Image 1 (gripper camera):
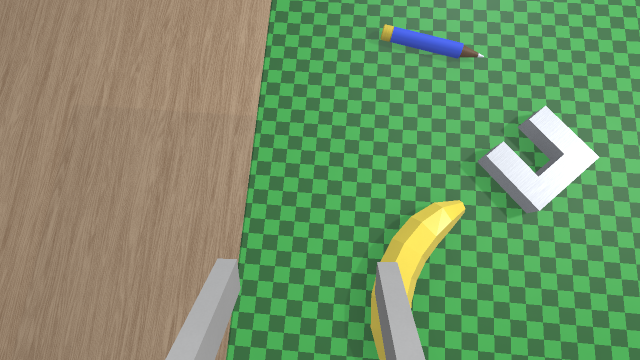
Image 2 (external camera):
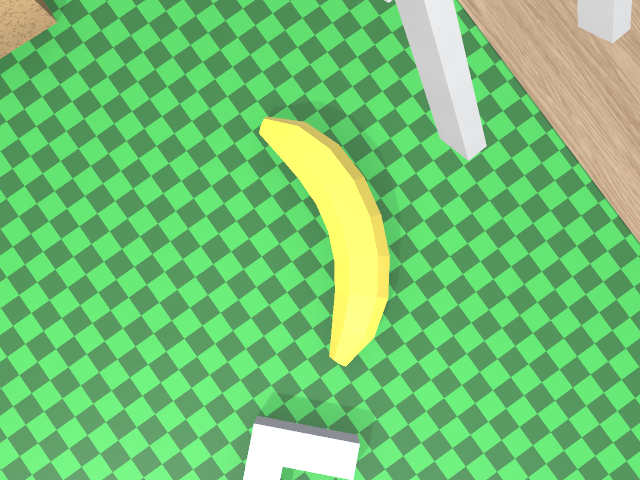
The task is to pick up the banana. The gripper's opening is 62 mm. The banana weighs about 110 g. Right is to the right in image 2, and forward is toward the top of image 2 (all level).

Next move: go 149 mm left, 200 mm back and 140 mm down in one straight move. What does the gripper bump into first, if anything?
Nothing
